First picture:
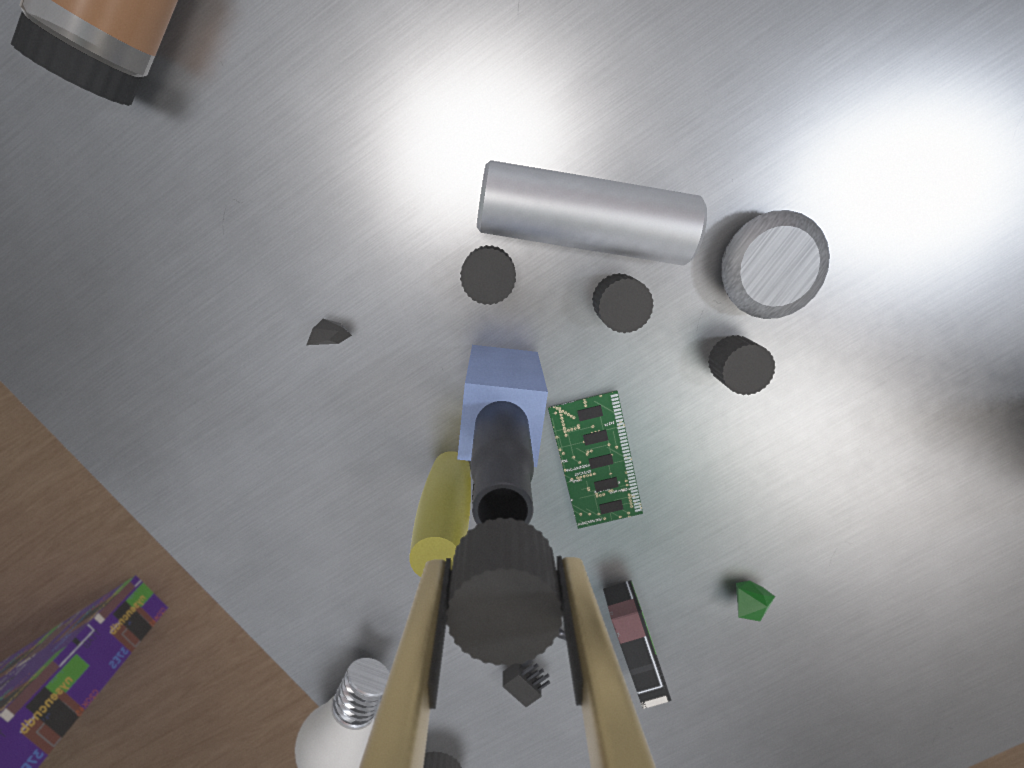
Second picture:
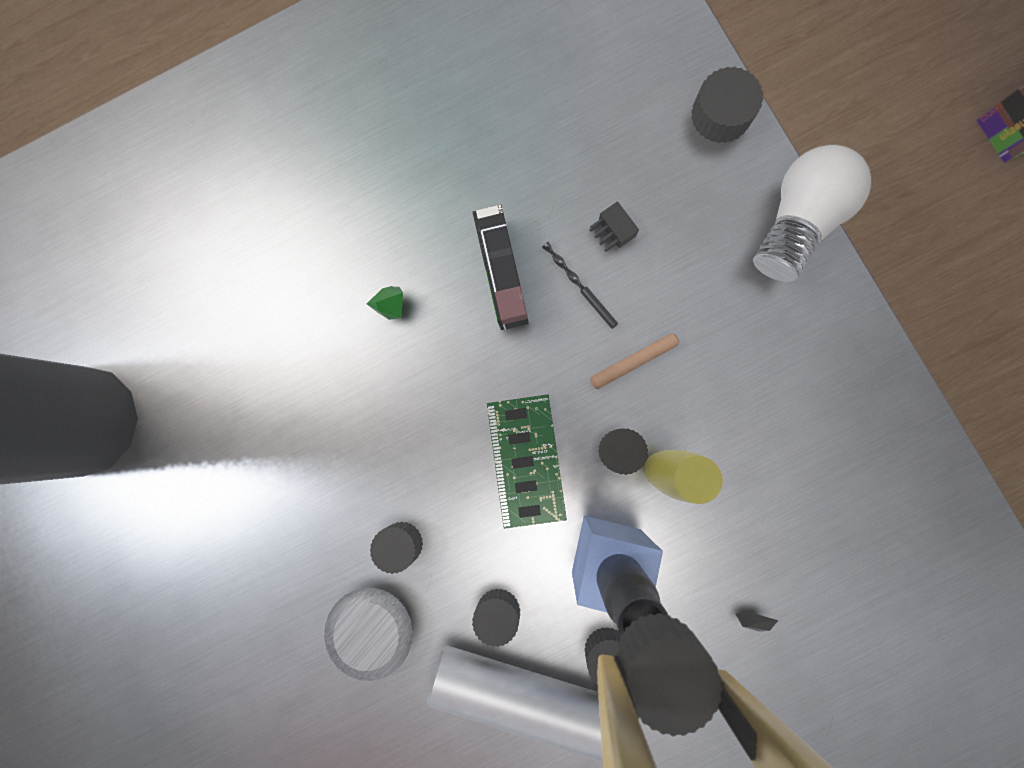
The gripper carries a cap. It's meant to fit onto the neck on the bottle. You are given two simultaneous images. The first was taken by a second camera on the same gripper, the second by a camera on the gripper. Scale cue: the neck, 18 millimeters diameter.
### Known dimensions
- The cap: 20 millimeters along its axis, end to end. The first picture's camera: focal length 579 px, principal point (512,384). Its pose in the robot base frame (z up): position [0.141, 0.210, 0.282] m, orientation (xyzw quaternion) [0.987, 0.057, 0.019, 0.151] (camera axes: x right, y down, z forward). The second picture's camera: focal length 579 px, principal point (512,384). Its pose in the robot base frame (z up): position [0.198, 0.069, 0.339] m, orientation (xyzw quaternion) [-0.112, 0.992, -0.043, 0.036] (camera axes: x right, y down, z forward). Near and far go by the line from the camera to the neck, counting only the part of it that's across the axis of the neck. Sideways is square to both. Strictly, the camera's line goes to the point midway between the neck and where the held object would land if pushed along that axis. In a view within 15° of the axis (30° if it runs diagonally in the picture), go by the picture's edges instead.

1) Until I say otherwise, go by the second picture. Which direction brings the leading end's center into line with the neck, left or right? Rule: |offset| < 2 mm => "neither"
neither
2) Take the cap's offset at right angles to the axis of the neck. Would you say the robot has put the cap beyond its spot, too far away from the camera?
Yes
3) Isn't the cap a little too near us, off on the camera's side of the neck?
No
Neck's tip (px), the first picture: (502,510)
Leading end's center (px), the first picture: (503,562)
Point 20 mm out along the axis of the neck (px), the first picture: (503,549)
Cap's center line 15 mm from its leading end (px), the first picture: (504,602)
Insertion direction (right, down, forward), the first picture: [-0.02, -0.30, 0.95]
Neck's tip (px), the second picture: (644,624)
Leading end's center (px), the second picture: (658,657)
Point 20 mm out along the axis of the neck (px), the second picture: (655,645)
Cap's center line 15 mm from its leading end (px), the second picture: (669,677)
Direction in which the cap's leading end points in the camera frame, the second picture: [0.06, 0.09, 0.99]
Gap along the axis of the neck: 0.027 m
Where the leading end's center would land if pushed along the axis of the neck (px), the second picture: (643,627)
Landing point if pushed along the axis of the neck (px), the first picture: (503,507)
